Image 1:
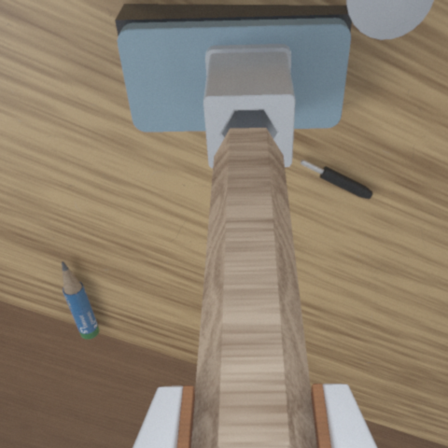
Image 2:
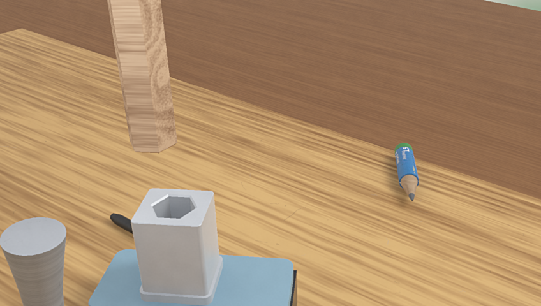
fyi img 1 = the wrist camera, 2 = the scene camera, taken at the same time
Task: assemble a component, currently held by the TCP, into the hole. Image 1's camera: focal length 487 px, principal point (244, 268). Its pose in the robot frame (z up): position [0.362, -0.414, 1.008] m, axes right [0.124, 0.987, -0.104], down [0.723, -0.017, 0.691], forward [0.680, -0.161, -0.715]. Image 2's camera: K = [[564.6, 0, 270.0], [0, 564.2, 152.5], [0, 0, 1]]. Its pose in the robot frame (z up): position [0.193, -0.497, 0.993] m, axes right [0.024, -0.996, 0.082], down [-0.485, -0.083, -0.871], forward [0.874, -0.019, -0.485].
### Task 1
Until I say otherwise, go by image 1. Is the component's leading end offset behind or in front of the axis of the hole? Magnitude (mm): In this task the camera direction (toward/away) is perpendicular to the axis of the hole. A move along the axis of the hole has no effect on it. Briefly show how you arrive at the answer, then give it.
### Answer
Image 1: leading end at (248, 154), hole at (249, 134)
Image 2: leading end at (153, 143), hole at (173, 205)
Let g be the gap along the axis, d the offset away from image 1's camera, and s the offset to the right in image 1
s ≈ -0.7 mm
In image 1 it looks 7.3 mm out along the axis: 0.48 g + 0.88 d = 7.3
In image 2 it looks 34.1 mm out along the axis: 0.84 g + 0.51 d + 0.18 s = 34.1
Solving: g = 53.4 mm, d = -20.8 mm
=> In front, 20.8 mm

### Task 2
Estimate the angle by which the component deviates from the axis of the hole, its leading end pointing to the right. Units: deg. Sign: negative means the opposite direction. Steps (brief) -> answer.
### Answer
Leading end at (248, 154)
50 mm back along its center line: (250, 241)
If it were straight, that would be at (250, 241)
The difference has a component of 0.0 px to the left
At about 3.32 px/mm, that's 0.0 / 3.32 = 0.0 mm
Its tail end leans asin(0.0 / 50) = 0° that way
=> 0

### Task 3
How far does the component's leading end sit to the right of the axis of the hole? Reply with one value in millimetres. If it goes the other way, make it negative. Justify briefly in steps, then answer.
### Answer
Leading end at (248, 154), hole at (249, 134)
Gap along the axis ≈ 53.3 mm
Pushed straight in, it lands at (247, 92)
Its miss has a component of 1.5 px to the left
Scale that way ≈ 2.13 px/mm
Offset = 1.5 / 2.13 = 0.7 mm
=> -0.7

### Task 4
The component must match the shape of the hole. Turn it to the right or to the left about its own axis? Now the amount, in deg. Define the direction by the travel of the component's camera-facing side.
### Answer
0°
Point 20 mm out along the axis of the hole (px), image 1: (250, 155)
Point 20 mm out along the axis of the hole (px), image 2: (170, 177)
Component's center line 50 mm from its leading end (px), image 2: (141, 52)
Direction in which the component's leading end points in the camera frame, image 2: [0.03, 0.88, 0.47]
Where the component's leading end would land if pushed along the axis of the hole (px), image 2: (165, 225)
